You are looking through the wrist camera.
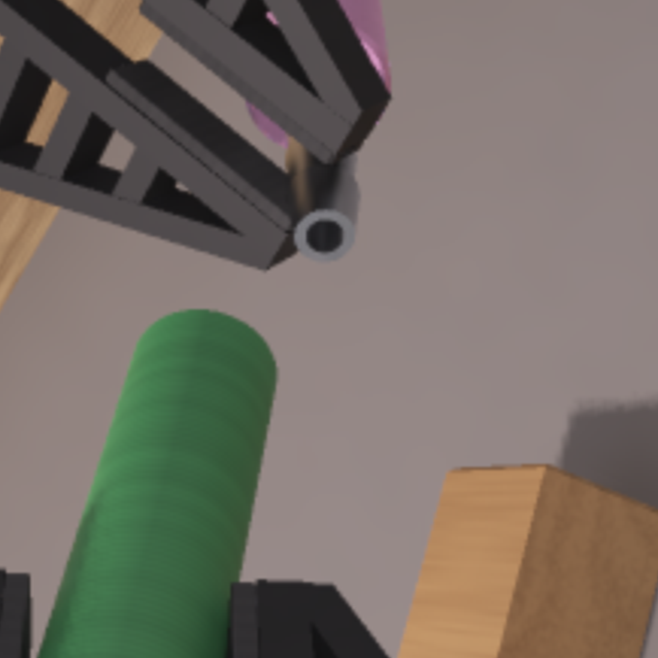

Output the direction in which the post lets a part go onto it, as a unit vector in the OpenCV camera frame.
[0.03, -0.64, 0.77]
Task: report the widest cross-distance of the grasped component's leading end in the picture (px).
146 px
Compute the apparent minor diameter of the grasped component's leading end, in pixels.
118 px
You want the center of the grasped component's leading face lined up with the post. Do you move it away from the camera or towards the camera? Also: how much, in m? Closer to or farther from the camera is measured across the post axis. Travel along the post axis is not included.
Away, 0.002 m
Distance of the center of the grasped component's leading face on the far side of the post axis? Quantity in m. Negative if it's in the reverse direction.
-0.002
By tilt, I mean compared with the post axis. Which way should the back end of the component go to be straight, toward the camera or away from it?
Away from the camera, by 2°.
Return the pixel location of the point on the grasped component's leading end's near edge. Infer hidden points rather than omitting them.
(203, 307)
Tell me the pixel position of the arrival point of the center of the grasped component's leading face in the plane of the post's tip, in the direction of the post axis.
(213, 212)
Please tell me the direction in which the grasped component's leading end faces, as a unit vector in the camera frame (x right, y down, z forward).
[0.14, -0.62, 0.77]
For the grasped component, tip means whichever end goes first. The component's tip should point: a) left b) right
a
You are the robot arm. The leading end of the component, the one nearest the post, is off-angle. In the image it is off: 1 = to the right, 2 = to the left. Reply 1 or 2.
1
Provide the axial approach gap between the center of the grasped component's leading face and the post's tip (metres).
0.023 m
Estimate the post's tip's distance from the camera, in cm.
13.8 cm
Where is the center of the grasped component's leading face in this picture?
(205, 369)
